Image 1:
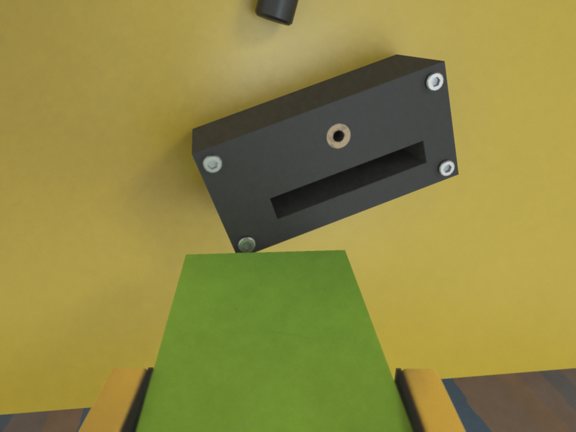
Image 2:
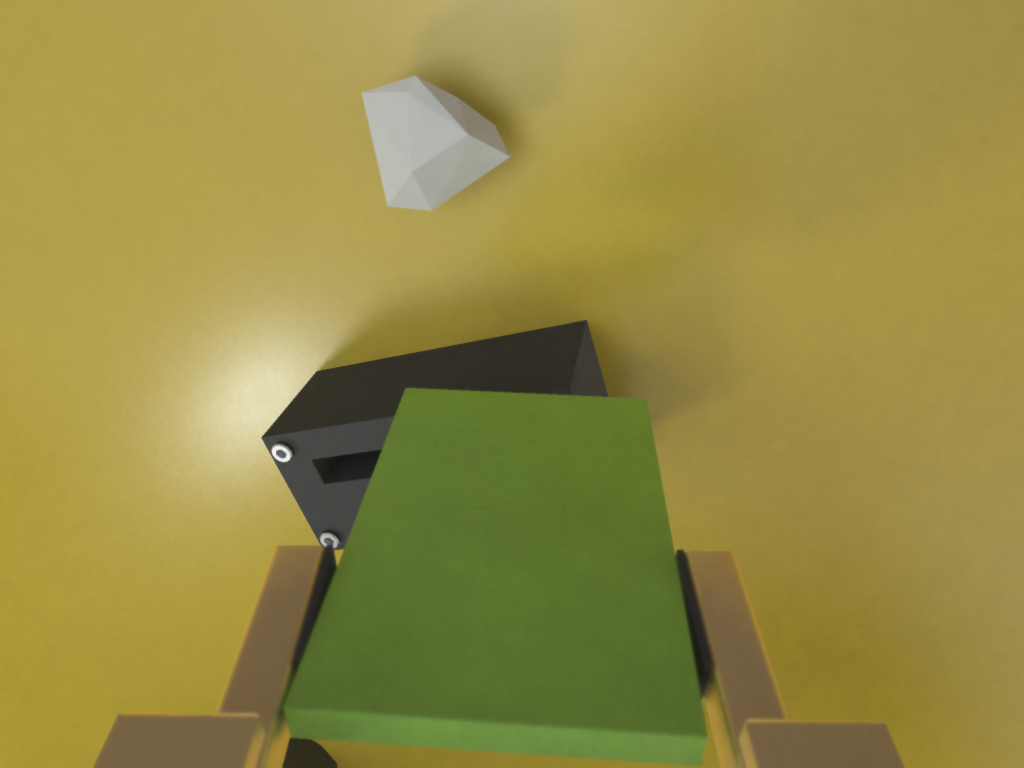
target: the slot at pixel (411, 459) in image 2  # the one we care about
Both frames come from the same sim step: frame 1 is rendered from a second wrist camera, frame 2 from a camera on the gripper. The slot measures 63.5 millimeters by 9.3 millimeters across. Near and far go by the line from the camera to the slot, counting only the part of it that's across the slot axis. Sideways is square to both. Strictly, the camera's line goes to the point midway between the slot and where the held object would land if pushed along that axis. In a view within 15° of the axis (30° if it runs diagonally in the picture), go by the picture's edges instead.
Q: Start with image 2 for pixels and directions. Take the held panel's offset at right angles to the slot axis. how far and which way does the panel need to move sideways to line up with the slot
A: 22.4 mm left
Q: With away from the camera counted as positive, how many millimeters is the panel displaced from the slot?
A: -38.3 mm
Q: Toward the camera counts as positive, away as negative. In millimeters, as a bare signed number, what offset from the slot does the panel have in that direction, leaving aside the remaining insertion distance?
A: 38.3
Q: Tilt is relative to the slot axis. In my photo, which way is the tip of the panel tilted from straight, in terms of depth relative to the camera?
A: Away from the camera
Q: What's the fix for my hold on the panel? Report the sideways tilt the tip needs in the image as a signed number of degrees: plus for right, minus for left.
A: 6°
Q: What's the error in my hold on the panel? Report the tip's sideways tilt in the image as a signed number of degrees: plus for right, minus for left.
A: -6°
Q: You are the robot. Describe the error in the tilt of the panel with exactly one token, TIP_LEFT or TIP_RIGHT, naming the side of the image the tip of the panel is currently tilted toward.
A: TIP_LEFT
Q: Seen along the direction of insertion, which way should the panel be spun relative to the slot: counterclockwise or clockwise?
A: It should be spun counterclockwise.
